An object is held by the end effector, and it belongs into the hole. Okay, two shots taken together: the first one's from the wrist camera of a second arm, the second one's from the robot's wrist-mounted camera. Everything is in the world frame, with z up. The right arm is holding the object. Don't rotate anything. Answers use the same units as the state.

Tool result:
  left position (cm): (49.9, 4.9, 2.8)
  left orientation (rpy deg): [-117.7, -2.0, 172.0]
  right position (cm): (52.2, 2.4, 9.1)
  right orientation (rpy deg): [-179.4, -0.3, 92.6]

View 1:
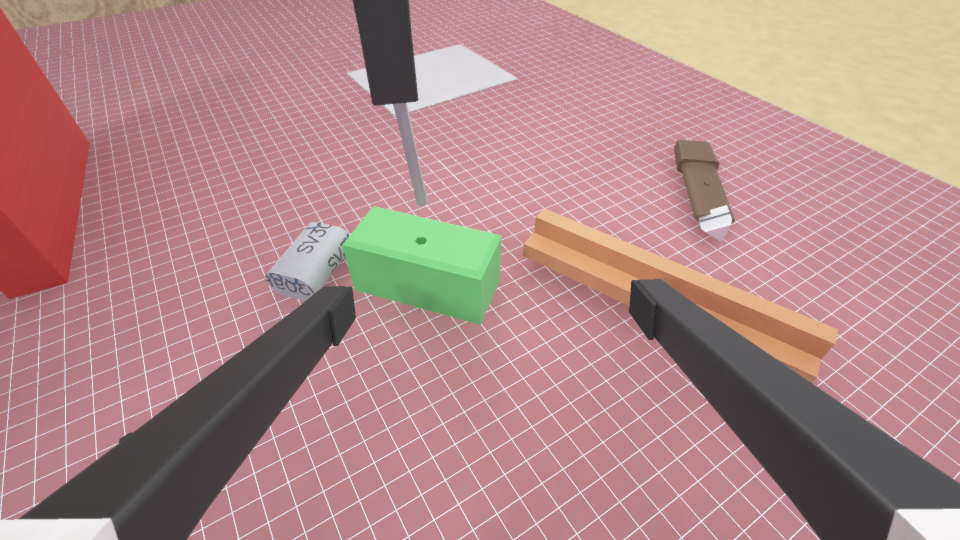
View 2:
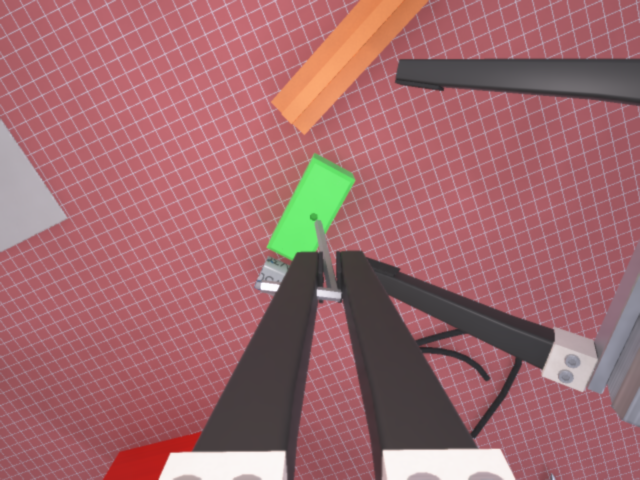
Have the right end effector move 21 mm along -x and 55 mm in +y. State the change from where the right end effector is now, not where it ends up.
(-2.1, 5.5, 0.0)
